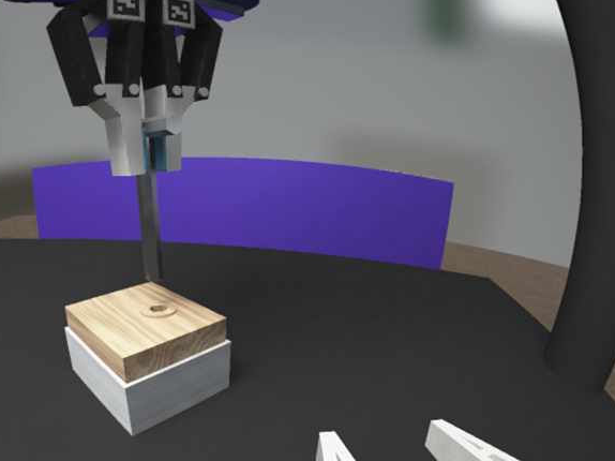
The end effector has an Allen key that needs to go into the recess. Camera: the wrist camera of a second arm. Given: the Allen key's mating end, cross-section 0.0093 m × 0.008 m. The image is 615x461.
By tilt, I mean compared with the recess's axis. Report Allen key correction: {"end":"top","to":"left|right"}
{"end":"top","to":"right"}
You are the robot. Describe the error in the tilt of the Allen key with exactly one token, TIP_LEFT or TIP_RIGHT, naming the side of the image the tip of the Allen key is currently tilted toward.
TIP_RIGHT
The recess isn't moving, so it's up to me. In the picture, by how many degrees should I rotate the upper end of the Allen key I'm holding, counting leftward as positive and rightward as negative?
-2°
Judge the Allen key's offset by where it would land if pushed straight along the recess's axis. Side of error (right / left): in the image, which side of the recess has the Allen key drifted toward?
Left
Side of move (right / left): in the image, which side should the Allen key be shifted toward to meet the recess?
Right
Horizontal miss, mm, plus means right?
-1.2 mm
